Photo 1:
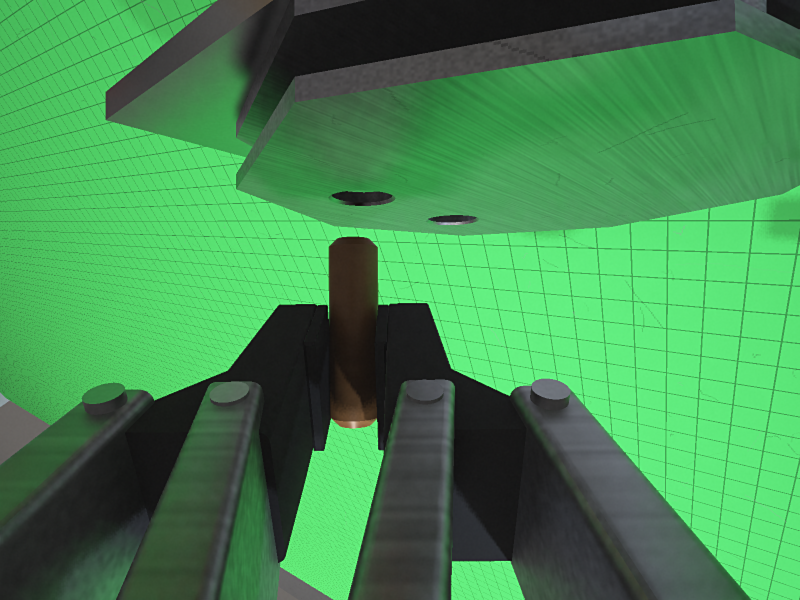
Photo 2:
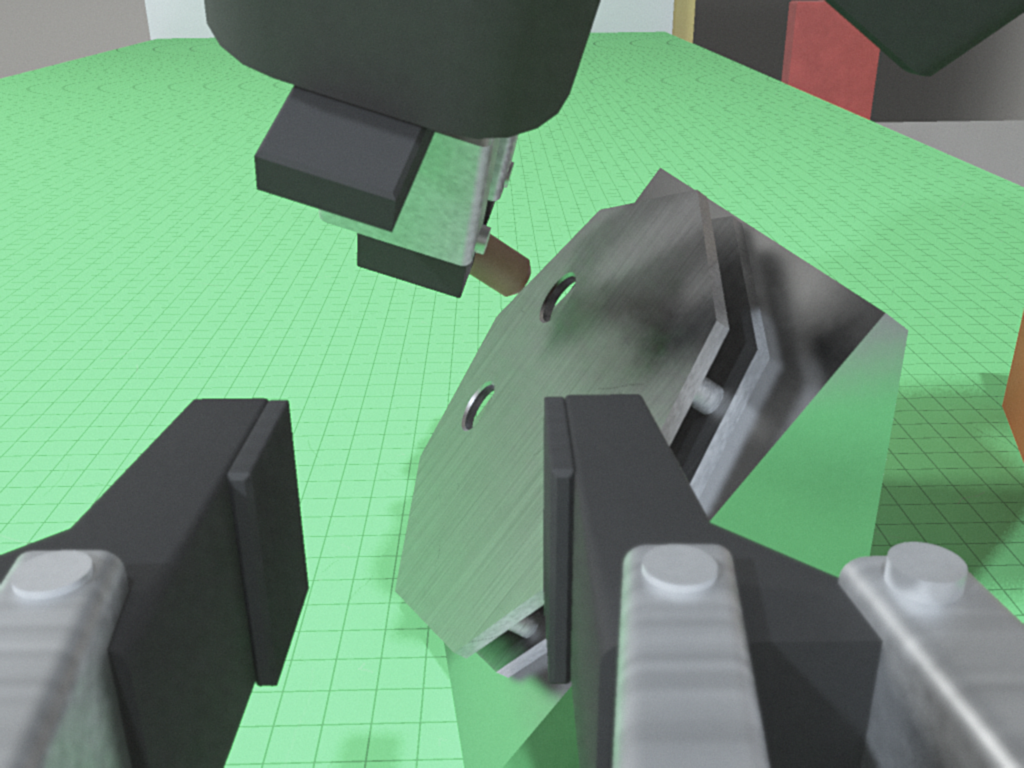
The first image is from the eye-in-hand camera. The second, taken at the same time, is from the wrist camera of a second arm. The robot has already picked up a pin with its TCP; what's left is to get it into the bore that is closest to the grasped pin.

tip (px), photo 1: (353, 239)
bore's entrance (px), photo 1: (362, 198)
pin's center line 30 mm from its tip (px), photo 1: (354, 395)
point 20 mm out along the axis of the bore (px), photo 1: (363, 307)
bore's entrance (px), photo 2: (557, 297)
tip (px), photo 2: (522, 281)
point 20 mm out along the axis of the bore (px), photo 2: (479, 246)
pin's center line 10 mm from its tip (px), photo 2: (484, 256)
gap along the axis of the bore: 6.8 mm
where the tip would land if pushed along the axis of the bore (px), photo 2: (547, 298)
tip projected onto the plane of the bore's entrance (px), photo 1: (352, 204)
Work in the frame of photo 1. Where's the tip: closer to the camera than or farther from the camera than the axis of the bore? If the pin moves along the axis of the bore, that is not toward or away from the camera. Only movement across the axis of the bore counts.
farther
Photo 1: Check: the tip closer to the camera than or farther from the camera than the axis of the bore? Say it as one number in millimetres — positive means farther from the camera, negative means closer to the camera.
4.4
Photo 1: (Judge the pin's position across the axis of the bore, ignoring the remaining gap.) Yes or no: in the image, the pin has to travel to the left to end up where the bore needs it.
No
